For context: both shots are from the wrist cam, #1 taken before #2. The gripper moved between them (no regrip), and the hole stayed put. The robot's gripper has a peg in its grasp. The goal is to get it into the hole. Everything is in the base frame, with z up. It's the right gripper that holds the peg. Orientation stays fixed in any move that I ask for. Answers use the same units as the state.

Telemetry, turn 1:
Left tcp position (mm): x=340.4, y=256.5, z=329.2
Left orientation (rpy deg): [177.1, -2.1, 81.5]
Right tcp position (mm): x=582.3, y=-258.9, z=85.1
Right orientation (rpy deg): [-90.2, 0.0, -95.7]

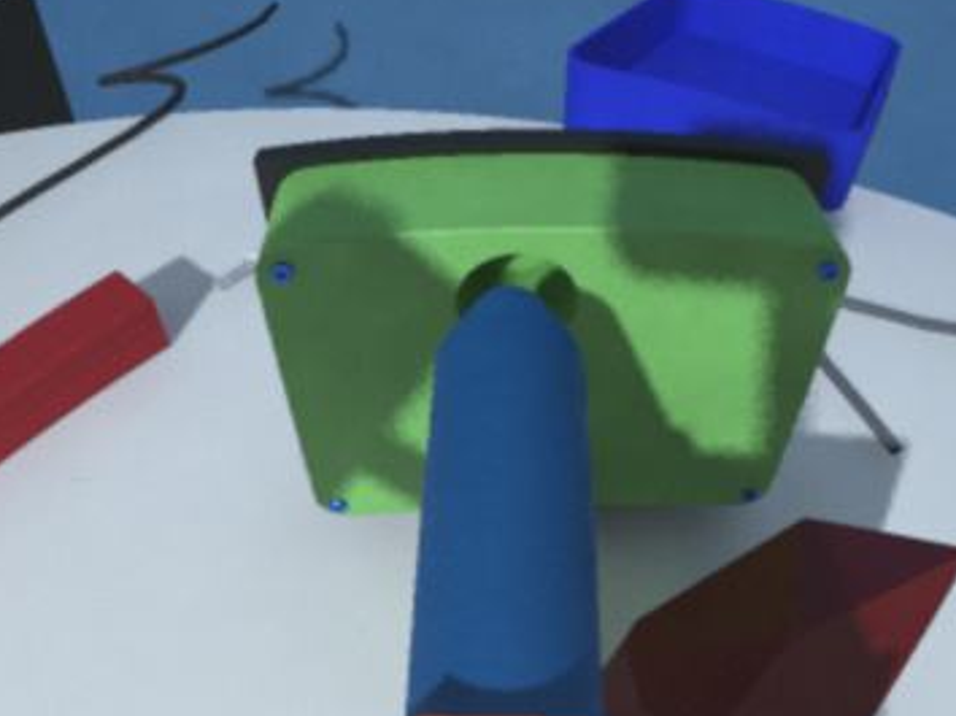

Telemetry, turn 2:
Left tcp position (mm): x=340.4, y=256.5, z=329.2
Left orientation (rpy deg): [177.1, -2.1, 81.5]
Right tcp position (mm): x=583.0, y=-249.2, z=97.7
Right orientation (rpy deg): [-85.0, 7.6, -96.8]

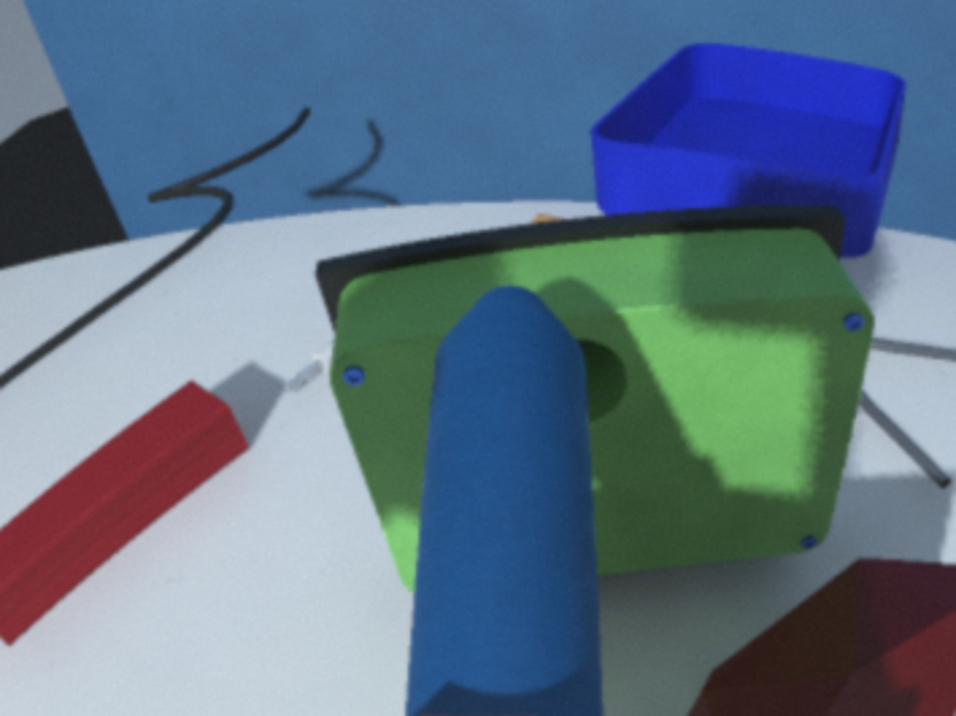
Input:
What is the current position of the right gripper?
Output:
x=583.0, y=-249.2, z=97.7
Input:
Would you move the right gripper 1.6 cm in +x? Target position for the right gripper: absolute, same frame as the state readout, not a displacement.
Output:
x=599.0, y=-249.2, z=97.7
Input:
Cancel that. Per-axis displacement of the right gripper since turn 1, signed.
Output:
x=0.7, y=9.7, z=12.6
